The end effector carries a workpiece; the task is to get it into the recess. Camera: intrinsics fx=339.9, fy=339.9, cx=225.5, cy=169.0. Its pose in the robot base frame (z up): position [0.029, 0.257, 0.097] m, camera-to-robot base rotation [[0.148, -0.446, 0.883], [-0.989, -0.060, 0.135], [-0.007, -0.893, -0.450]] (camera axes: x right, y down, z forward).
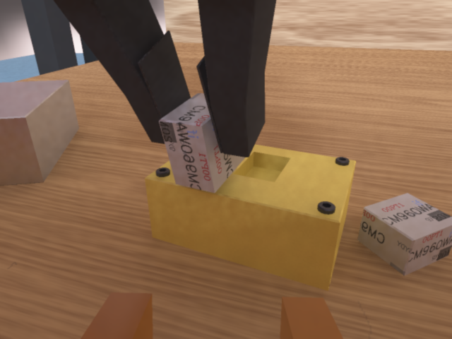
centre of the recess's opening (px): x=263, y=165
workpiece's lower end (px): x=211, y=171
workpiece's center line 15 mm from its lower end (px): x=205, y=138
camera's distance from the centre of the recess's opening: 15.1 cm
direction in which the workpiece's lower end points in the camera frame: [0.14, 0.83, 0.54]
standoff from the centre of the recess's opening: 4.8 mm
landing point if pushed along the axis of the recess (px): x=212, y=182
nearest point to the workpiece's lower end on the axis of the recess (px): x=263, y=155

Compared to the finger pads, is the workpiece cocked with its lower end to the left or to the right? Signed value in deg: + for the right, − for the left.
+3

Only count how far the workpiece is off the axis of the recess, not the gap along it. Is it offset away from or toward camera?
Toward

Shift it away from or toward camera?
Away

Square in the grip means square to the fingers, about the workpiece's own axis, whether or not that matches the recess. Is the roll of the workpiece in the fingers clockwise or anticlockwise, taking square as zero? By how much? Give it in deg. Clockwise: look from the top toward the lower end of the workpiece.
5° clockwise

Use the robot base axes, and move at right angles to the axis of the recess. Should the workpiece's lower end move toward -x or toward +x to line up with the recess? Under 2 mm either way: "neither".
+x

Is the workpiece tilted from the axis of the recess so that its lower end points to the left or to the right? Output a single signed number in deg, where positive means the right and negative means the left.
+7

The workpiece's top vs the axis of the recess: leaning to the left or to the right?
left

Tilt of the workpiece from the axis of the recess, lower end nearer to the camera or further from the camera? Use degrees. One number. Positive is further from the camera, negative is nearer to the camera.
+7

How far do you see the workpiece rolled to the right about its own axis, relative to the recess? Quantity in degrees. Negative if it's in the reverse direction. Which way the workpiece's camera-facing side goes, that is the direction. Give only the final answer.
-5

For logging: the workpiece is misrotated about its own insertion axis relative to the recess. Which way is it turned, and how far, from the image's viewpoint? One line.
clockwise 5 degrees

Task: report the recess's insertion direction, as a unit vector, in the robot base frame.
[0.00, 0.00, -1.00]

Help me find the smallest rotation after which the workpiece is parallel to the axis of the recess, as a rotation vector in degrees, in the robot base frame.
[7, 7, 0]
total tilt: 10°
